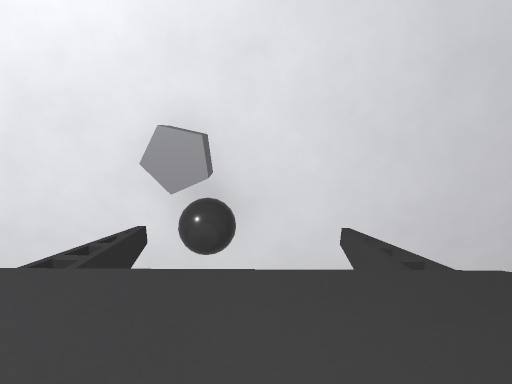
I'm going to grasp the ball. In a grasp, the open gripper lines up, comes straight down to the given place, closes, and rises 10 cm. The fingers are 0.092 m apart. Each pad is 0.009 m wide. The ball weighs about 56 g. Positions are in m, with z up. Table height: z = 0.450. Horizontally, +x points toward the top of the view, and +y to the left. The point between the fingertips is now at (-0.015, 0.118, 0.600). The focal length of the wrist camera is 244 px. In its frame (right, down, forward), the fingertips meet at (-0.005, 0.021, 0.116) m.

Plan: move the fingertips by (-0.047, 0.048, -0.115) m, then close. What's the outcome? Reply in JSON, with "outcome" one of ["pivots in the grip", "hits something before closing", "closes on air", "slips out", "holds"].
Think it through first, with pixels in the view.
Open fingertips: (151, 228) and (246, 229)
Their height above the table: 0.035 m
Way in: clear.
The fingers overlap it by 0.021 m from their tips.
Width at the pads: 0.054 m
Once gripped, the pads press on it about 10° from head-on.
Weight: about 56 g
Center of mass: (207, 225), 0.001 m horizontally from the middle of where it's gripped
The pads can hold that.
Answer: {"outcome": "holds"}
